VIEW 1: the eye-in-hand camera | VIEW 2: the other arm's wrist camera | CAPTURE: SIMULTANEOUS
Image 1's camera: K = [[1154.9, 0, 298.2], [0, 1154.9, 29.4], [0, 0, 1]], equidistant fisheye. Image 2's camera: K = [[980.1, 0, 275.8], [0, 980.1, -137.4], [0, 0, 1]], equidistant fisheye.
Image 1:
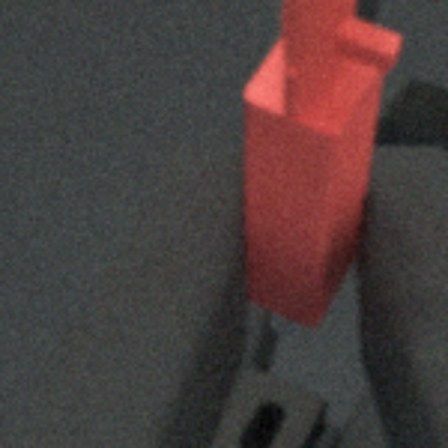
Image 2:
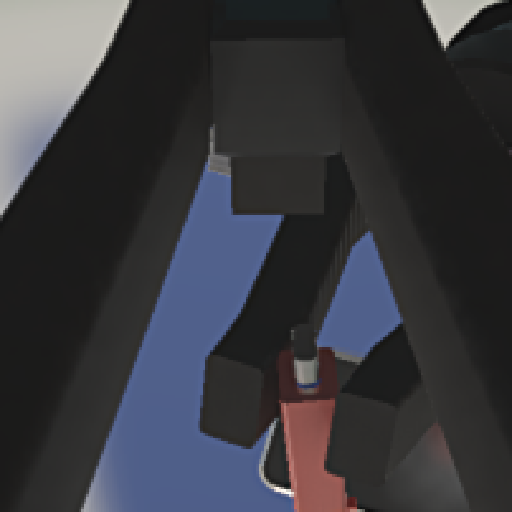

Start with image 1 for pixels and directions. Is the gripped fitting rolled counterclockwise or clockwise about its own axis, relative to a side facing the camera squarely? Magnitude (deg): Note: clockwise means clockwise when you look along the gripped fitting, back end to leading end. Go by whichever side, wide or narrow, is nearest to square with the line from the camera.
22.7 degrees clockwise

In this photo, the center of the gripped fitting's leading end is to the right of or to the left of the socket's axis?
right

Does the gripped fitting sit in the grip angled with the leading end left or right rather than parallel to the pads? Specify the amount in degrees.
2.0 degrees left

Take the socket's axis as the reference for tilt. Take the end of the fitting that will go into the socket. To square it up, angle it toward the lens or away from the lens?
Toward the lens

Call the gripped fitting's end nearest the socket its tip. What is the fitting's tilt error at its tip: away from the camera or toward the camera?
The tip is off by 6.3° away from the camera.

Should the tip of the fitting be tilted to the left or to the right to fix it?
The tip should be tilted to the right.

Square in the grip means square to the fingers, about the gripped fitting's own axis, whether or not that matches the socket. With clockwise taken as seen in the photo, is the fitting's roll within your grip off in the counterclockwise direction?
No

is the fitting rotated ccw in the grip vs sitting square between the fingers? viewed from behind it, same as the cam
no

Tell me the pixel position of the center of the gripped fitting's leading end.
(297, 308)

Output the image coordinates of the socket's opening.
(262, 428)

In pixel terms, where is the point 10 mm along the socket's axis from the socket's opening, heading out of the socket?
(260, 386)

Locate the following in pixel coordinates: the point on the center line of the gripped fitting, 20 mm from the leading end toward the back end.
(306, 200)

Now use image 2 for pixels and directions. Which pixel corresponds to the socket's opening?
(276, 179)

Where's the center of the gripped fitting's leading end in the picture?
(304, 342)

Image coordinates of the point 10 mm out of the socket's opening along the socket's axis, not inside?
(276, 246)

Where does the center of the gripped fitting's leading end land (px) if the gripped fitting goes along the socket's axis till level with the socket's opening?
(306, 189)

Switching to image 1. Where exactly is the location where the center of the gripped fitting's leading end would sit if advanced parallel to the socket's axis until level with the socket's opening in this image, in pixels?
(297, 424)

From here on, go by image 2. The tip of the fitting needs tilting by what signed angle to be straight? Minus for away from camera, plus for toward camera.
-5.0°

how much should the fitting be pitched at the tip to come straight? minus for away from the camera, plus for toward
-5.0°
